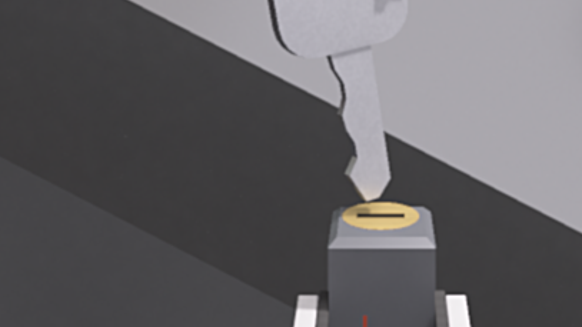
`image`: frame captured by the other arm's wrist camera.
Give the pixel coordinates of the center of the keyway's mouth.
[380, 215]

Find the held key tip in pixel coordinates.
[370, 198]

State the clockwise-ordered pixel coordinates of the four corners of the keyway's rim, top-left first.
[356, 213], [404, 213], [404, 218], [356, 218]

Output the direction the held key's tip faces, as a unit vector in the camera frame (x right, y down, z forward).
[0.14, 0.96, 0.25]

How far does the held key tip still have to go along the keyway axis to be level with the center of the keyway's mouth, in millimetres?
3 mm

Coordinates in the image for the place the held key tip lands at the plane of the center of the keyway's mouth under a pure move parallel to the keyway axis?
[370, 213]

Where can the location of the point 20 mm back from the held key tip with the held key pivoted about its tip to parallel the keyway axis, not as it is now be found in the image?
[370, 96]

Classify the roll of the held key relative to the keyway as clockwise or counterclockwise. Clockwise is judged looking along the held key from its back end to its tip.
counterclockwise

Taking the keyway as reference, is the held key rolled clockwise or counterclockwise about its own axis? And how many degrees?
counterclockwise, 30 deg

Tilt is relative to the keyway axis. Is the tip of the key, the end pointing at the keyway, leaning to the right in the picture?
Yes

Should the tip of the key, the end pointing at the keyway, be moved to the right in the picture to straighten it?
No

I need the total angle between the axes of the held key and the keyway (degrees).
8 deg

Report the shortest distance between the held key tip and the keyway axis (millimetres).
2 mm
